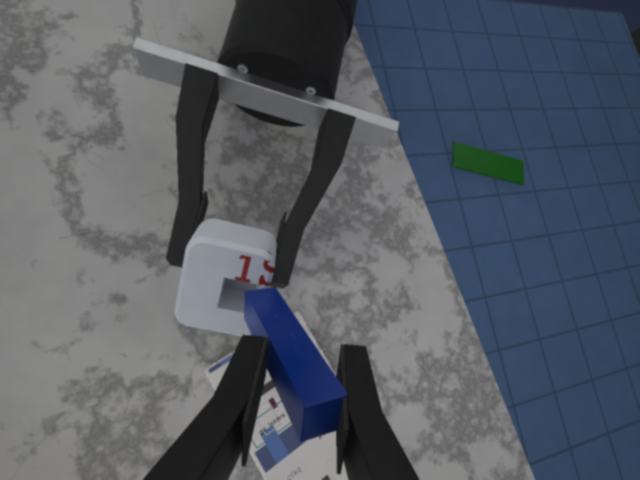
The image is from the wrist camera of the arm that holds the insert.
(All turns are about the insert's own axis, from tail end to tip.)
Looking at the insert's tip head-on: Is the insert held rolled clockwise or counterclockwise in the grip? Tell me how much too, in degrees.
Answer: 0°
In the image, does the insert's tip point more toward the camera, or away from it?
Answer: Away
